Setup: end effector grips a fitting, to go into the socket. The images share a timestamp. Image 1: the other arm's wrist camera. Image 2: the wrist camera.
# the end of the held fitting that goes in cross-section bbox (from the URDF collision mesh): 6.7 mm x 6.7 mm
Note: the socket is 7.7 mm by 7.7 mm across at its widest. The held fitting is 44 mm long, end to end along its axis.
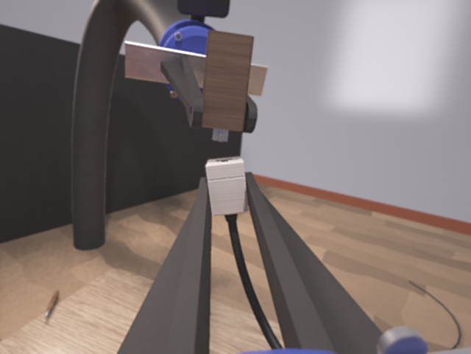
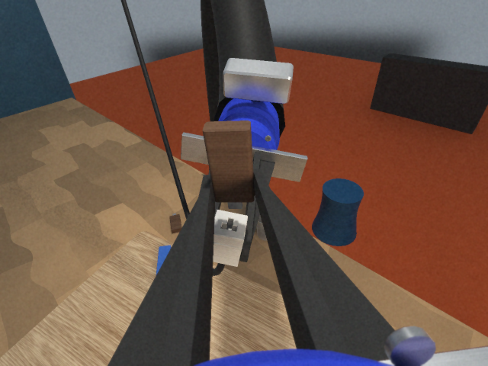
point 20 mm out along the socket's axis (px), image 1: [219, 117]
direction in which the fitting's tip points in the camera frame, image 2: [0.07, 0.77, 0.63]
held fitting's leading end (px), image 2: [235, 204]
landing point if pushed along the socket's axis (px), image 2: [233, 217]
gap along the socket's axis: 9.8 mm
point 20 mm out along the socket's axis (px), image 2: [235, 195]
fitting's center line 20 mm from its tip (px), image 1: [224, 94]
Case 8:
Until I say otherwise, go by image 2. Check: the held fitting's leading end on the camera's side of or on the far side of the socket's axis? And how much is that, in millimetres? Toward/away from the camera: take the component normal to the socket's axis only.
4.7 mm to the far side
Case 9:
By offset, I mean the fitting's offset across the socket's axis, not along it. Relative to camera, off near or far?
Far
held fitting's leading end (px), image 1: [219, 141]
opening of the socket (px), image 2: [229, 223]
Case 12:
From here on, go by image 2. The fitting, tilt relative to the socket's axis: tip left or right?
right
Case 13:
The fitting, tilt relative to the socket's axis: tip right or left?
right
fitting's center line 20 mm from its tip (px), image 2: [232, 172]
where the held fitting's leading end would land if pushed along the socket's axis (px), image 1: [222, 162]
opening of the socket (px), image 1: [224, 160]
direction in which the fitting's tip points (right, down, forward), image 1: [-0.11, 0.97, 0.20]
